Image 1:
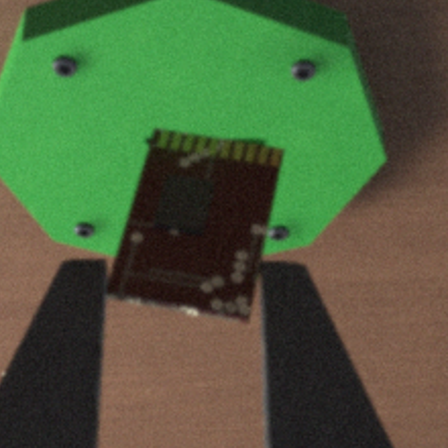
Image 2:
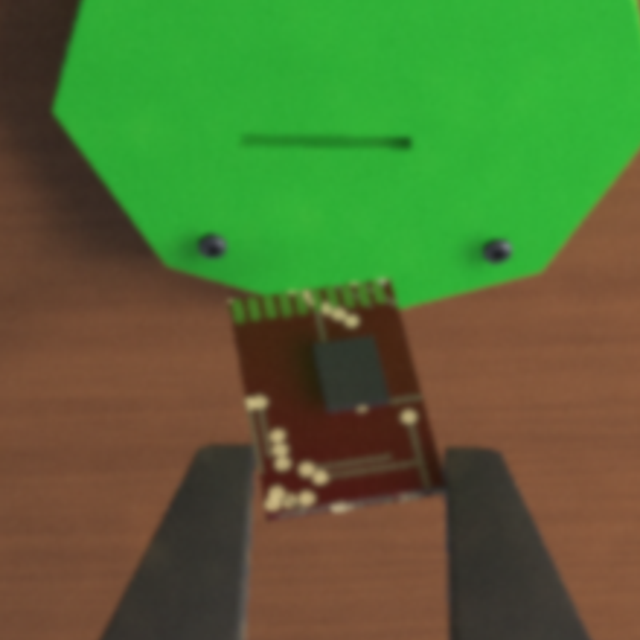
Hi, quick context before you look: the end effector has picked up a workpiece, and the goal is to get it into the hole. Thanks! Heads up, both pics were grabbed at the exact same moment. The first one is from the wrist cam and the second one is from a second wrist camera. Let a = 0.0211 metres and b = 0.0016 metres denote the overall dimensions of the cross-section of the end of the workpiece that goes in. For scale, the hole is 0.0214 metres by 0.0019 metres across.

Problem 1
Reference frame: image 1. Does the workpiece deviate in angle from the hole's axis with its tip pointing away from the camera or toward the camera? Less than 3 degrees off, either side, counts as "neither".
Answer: neither
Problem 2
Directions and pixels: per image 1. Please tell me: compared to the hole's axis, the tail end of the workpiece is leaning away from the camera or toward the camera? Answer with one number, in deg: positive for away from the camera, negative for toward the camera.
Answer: -0.8
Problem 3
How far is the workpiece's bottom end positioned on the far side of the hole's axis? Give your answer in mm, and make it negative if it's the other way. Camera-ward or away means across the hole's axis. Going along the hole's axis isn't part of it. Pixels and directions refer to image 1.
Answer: -13.6
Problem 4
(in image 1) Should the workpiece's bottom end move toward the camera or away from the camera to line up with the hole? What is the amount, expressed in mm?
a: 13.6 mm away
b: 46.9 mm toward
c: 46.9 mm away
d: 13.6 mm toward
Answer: a
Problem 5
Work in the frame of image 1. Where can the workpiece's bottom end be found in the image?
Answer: [219, 140]
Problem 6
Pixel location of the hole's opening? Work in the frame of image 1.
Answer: [205, 141]
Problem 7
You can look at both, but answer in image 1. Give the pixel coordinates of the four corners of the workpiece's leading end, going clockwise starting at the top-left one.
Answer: [154, 126], [285, 147], [284, 154], [154, 133]
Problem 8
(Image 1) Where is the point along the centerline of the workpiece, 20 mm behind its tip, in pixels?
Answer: [194, 238]
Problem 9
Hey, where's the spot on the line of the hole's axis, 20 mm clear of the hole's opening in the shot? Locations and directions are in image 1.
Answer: [205, 231]
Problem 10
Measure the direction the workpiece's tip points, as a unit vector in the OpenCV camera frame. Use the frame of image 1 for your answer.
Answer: [0.21, -0.84, 0.51]
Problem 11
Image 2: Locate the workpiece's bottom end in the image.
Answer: [309, 292]
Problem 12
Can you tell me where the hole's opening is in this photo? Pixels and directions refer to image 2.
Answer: [324, 141]
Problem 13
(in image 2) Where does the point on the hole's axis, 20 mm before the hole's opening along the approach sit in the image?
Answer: [321, 261]
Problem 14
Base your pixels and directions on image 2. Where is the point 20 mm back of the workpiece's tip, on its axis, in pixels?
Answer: [337, 416]
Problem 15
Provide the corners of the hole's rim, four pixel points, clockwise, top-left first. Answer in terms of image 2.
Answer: [237, 134], [411, 137], [411, 149], [238, 146]
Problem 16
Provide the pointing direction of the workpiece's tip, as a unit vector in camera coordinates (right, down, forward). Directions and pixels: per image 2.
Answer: [-0.18, -0.85, 0.50]
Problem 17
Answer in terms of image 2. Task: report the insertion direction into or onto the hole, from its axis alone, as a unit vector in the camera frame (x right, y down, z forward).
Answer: [0.01, -0.86, 0.51]
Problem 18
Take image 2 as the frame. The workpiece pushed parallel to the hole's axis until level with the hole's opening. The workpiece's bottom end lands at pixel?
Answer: [312, 223]
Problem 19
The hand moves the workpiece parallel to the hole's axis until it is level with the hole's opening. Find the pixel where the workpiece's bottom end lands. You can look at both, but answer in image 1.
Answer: [218, 85]
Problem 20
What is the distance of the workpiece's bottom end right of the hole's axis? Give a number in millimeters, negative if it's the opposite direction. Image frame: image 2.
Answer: -1.3
